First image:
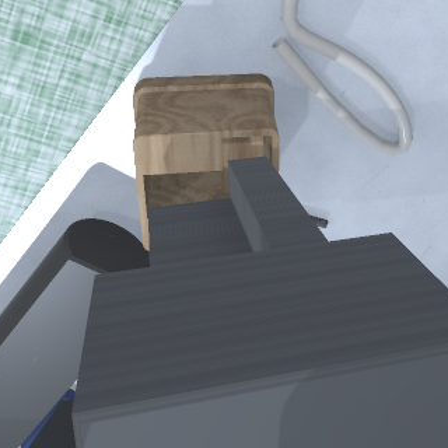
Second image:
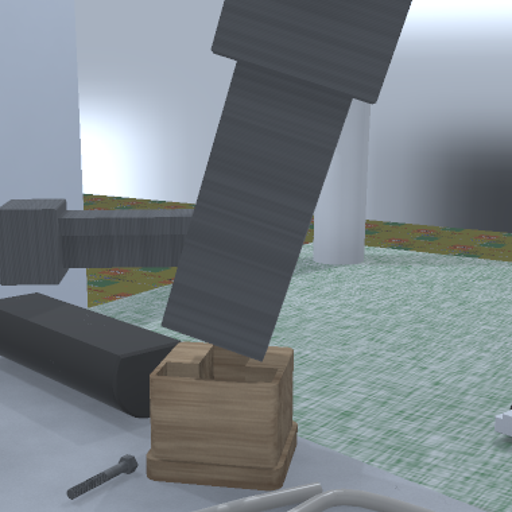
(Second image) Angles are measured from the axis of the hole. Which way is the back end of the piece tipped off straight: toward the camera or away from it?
The back end is tipped toward the camera.
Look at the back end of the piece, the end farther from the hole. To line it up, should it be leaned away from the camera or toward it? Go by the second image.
Away
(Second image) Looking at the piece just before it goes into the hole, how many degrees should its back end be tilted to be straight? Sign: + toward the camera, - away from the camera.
-8°
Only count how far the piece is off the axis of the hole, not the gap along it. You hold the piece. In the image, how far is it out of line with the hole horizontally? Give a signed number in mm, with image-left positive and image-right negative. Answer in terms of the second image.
+1 mm
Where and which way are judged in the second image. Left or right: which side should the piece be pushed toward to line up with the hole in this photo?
right
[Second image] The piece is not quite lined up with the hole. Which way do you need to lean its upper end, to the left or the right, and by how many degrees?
To the left, 16°
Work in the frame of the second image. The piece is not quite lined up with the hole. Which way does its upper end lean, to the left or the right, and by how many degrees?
To the right, 16°
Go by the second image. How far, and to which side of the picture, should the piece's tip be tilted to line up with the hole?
16° to the right
